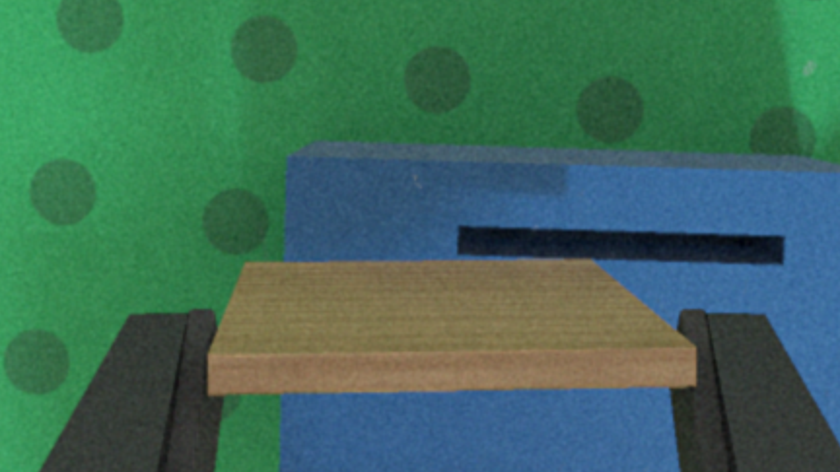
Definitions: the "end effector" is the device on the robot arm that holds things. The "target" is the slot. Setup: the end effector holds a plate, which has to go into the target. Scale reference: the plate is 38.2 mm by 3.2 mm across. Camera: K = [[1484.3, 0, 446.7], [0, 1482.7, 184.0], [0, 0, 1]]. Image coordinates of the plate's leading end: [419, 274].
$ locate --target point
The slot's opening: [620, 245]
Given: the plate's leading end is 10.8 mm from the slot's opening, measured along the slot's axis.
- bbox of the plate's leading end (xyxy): [245, 258, 590, 290]
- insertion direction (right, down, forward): [0.00, -0.07, 1.00]
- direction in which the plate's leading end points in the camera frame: [-0.08, -0.09, 0.99]
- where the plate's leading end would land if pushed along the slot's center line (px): [421, 262]
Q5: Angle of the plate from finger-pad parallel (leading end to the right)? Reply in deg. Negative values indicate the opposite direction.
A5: -4.3
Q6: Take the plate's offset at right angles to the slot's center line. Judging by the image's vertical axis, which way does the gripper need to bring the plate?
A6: Up
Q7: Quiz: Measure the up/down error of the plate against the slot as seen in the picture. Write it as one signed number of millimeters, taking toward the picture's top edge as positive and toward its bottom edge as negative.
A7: -2 mm
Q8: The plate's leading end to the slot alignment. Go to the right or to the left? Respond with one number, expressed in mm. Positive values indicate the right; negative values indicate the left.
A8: 24
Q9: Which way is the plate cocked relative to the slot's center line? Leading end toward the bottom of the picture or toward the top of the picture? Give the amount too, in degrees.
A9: up, 1.1°
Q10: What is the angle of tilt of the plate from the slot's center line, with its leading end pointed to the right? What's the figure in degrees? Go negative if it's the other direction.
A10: -4.4
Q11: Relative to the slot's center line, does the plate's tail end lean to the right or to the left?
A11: right
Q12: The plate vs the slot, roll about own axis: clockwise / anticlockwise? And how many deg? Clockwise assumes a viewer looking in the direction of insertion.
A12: anticlockwise, 1.8°
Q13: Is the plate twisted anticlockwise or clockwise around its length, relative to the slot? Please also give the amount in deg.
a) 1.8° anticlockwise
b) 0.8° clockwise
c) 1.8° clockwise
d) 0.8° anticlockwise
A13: a
